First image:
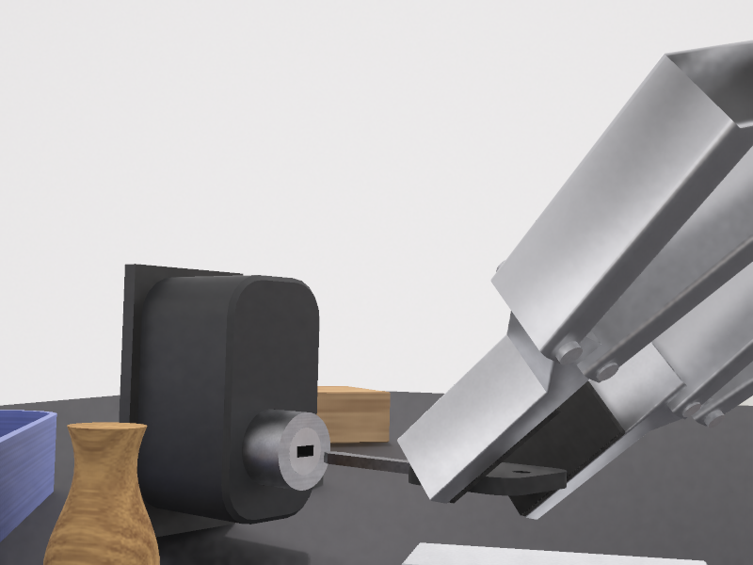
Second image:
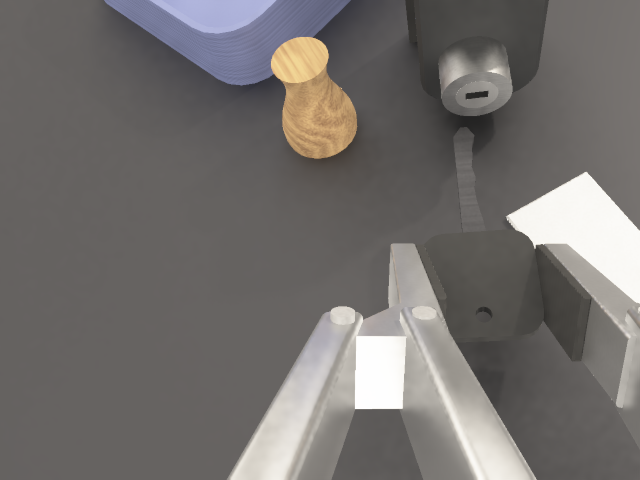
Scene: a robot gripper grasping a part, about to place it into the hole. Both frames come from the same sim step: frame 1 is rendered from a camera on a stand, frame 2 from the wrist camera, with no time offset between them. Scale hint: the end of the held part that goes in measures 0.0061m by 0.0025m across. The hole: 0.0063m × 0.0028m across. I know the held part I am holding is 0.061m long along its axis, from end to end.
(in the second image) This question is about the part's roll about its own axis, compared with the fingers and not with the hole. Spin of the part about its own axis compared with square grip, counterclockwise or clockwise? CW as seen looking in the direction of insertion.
counterclockwise
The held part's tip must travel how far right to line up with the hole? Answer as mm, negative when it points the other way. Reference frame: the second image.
5
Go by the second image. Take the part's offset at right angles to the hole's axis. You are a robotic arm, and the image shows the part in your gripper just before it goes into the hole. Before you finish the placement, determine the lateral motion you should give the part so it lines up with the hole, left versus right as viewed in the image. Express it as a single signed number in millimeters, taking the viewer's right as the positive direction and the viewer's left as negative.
+5 mm
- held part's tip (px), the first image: [326, 456]
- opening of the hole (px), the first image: [305, 451]
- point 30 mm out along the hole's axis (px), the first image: [398, 462]
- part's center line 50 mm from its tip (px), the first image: [500, 477]
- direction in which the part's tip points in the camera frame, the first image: [-0.78, 0.01, 0.62]
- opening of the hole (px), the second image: [476, 94]
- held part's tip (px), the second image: [463, 129]
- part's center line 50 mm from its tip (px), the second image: [481, 296]
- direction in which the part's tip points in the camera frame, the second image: [0.01, -0.90, 0.44]
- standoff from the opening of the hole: 12 mm
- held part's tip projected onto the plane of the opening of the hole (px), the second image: [459, 97]
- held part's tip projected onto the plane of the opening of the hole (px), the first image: [291, 452]
